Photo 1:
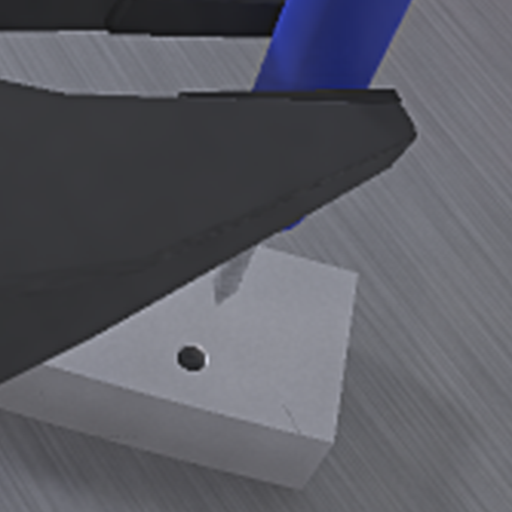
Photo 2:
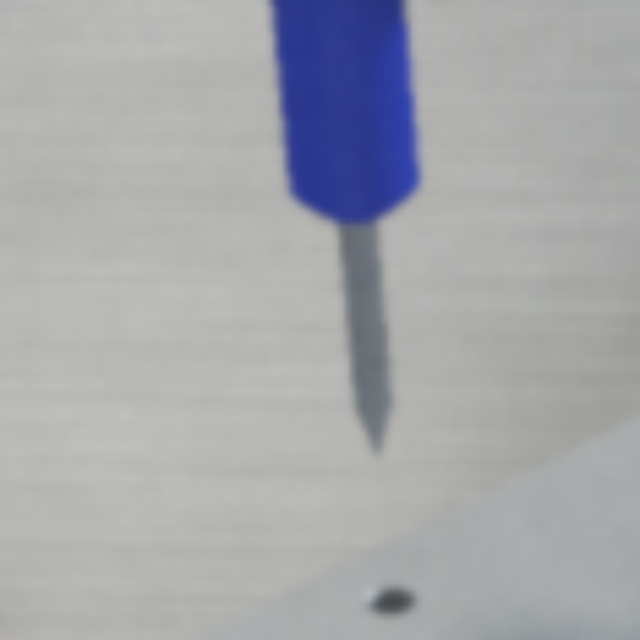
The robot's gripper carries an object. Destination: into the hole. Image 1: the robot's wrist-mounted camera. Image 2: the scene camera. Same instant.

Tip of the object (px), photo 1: (217, 303)
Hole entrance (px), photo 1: (192, 357)
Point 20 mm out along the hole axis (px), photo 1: (219, 291)
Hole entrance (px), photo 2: (390, 600)
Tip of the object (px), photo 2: (377, 454)
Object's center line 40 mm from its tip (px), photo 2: (343, 56)
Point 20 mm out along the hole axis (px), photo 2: (375, 414)
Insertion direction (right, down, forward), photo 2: [0.00, 0.78, 0.62]
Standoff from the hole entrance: 16.2 mm
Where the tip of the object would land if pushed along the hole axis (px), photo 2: (389, 604)
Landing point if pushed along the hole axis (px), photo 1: (195, 356)

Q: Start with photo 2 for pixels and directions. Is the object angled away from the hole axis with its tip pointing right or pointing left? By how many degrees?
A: 0°
